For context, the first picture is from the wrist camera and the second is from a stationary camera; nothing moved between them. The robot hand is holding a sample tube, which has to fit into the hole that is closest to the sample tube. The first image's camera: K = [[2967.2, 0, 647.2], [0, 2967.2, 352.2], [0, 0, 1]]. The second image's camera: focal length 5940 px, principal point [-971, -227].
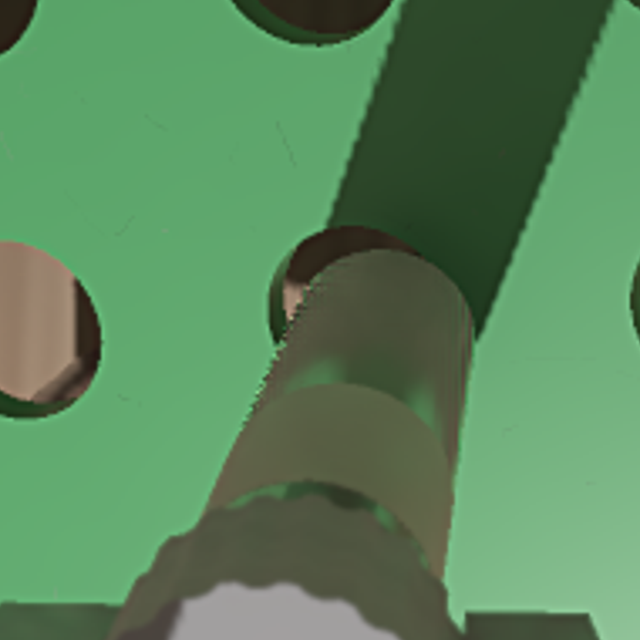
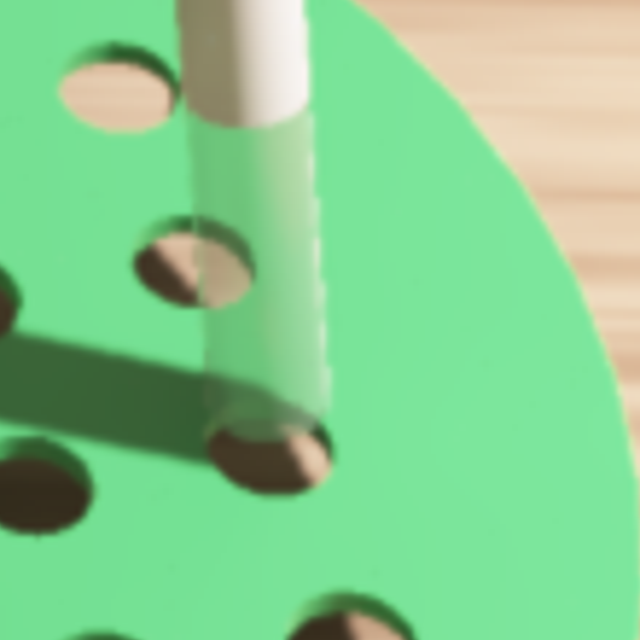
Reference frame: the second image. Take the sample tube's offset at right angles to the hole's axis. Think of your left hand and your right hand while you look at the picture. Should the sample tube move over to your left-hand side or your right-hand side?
It should move over to the right-hand side.
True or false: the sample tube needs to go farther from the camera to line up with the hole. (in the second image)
False
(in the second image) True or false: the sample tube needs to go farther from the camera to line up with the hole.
False
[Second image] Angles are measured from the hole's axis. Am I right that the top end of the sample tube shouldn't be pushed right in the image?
No
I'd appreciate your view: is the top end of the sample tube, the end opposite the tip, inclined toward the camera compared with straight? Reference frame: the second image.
No
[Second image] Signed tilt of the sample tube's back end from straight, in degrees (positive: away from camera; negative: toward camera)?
+11°
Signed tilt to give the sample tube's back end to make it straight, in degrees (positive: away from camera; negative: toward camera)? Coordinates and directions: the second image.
-11°
